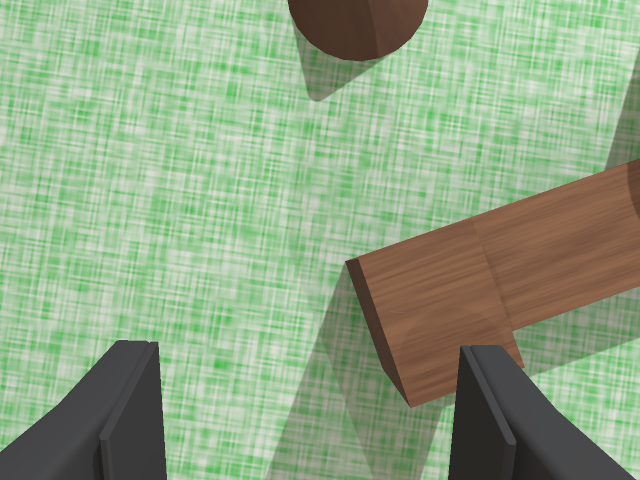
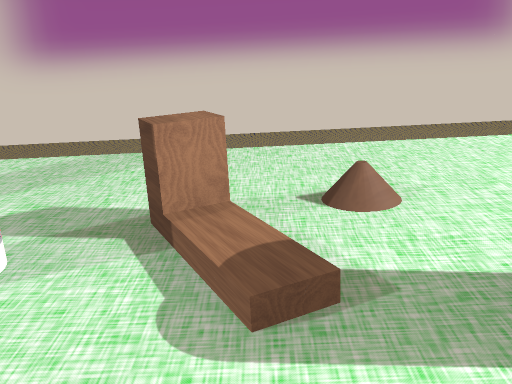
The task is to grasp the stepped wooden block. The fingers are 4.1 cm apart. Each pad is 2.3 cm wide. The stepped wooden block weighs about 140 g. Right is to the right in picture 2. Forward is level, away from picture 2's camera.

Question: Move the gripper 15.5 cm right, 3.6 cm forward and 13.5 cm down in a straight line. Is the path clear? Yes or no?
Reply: Yes
